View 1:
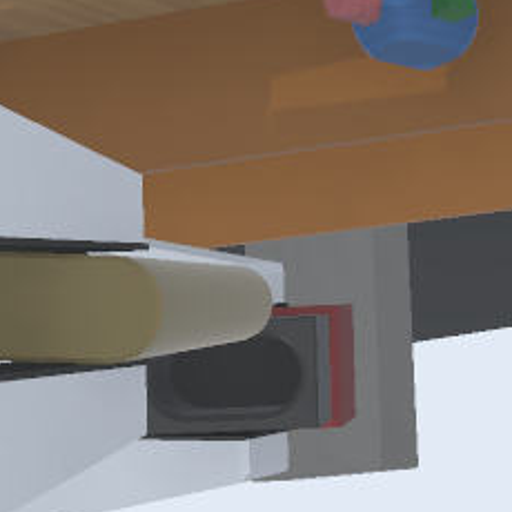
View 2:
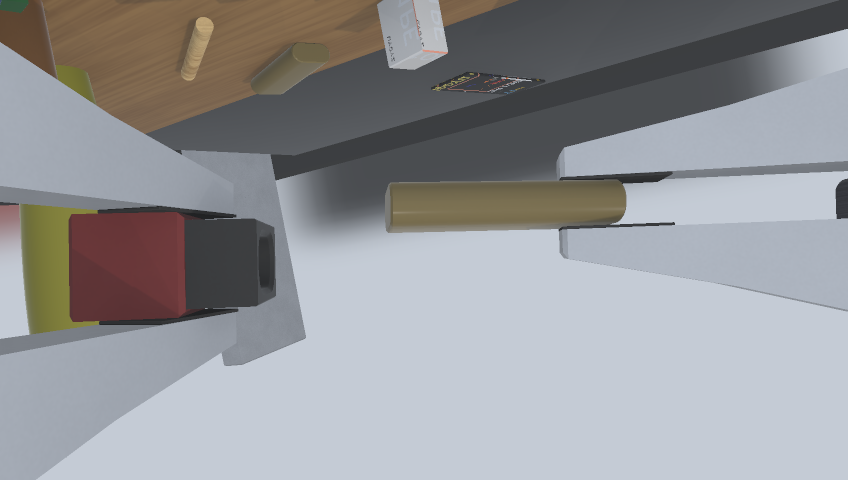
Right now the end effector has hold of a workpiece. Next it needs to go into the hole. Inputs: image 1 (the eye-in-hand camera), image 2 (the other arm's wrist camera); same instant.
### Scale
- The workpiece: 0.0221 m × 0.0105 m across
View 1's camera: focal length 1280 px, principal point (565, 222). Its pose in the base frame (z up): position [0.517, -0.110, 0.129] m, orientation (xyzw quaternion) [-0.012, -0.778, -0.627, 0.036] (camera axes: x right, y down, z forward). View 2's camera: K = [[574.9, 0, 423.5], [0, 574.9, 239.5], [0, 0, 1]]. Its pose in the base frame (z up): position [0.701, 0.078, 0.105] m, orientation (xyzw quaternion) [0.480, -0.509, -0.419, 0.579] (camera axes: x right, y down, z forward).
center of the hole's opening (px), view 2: (267, 262)
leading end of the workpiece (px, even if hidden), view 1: (193, 302)

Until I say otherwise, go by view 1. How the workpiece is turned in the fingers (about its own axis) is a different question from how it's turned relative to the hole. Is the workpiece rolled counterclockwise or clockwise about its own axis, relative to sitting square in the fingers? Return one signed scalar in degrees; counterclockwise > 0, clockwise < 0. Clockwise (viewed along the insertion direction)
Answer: -3.8
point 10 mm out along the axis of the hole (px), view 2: (311, 260)
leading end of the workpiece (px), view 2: (387, 208)
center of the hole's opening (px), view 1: (224, 375)

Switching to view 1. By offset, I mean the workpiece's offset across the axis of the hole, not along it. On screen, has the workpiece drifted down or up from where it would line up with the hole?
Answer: Up

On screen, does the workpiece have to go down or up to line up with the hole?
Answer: Down

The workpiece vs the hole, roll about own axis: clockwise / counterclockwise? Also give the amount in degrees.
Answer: 3.8° clockwise

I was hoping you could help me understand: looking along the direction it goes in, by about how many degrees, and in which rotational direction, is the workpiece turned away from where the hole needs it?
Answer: 3.8° clockwise

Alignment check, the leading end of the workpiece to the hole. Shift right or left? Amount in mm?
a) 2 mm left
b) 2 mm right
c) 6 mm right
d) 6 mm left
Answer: a
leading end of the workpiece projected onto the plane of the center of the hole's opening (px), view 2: (267, 211)
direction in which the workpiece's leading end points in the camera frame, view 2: [-0.99, 0.03, -0.13]
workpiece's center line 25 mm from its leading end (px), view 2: (488, 207)
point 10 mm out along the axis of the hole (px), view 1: (209, 379)
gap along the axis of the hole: 28 mm
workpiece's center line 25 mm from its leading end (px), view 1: (140, 304)
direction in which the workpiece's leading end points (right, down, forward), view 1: [-0.04, 0.05, 1.00]
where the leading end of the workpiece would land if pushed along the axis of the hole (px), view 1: (237, 300)
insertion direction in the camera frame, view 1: [-0.04, 0.05, 1.00]

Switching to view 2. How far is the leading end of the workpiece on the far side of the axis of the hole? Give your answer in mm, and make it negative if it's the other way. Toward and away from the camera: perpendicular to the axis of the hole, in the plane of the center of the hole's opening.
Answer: +3

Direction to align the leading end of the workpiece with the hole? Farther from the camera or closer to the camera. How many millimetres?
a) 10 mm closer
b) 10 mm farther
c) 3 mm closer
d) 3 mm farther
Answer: c
